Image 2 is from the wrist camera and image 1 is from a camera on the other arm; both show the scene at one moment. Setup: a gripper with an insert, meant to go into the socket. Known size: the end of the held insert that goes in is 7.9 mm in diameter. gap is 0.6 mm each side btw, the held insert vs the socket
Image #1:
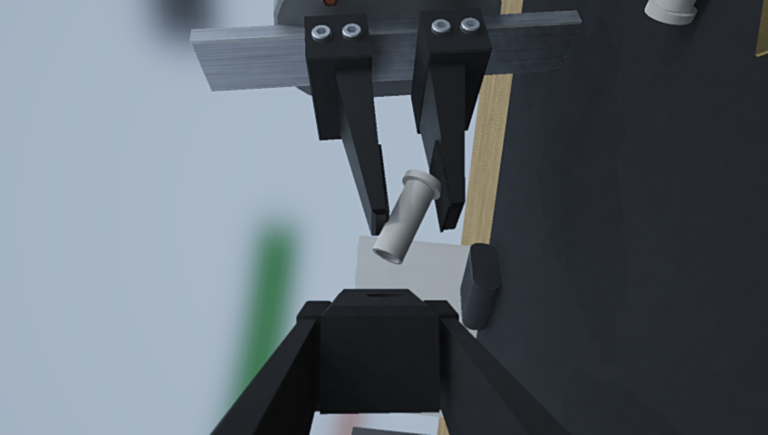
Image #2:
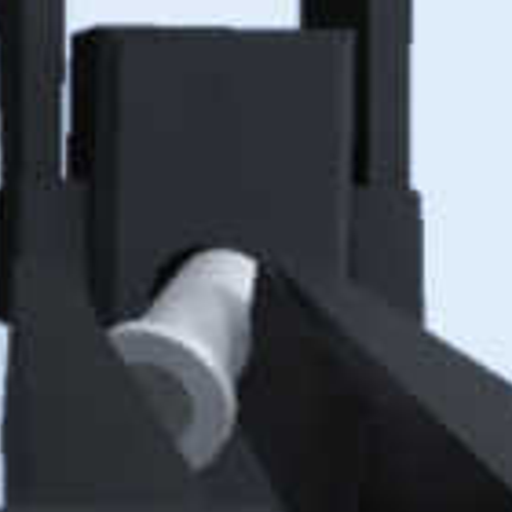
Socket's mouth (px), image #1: [384, 295]
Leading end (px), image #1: [387, 256]
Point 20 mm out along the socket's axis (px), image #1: [384, 213]
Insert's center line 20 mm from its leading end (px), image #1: [420, 188]
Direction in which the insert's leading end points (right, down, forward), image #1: [-0.43, 0.84, -0.33]
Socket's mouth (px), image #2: [203, 297]
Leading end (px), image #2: [225, 296]
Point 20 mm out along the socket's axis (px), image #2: [268, 332]
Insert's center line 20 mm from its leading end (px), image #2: [157, 392]
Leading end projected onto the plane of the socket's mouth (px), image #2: [197, 282]
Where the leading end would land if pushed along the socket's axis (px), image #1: [387, 295]
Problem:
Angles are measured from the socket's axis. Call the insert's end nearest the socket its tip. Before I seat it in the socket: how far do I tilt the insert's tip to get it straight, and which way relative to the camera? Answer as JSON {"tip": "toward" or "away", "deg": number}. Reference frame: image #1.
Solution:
{"tip": "away", "deg": 17}
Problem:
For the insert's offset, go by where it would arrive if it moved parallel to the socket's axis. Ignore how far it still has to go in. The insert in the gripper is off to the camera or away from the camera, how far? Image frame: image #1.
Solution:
To the camera, 1.3 mm.
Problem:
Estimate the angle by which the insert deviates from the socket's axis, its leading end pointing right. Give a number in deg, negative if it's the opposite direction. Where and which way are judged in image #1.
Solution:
-26
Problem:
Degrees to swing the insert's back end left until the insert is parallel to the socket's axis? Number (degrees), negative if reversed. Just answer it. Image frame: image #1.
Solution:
26
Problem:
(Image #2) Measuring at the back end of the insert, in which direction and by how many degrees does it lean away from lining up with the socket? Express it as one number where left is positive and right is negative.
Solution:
+27°
